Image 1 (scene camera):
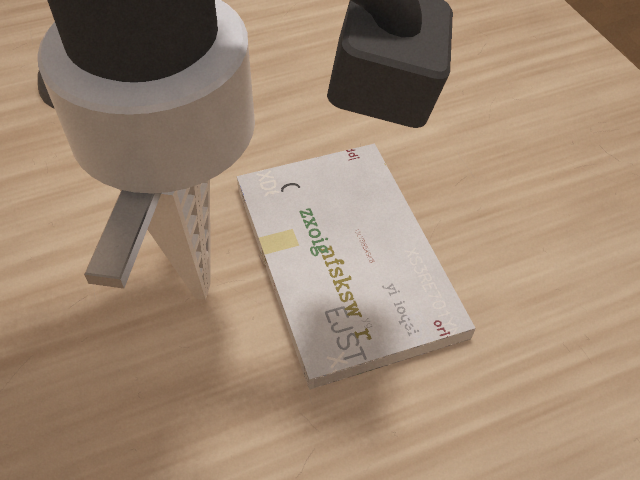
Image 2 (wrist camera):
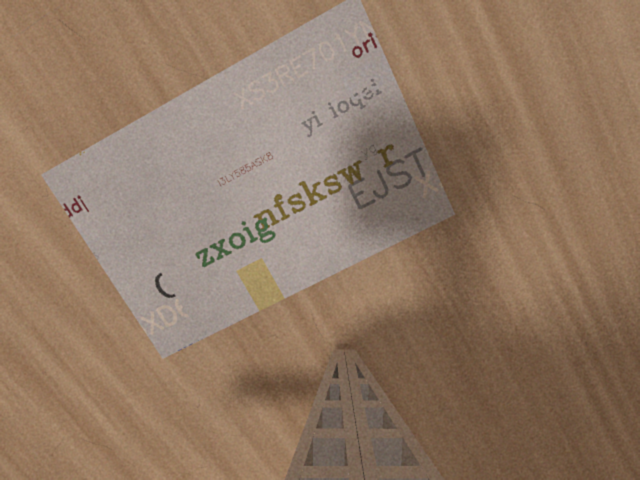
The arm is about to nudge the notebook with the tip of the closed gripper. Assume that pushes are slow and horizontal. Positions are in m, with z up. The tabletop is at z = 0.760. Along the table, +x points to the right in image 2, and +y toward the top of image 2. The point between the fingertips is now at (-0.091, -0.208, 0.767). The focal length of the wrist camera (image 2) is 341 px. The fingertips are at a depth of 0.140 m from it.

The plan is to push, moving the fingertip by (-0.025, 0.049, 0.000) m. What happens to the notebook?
It slides along with almost no turn.
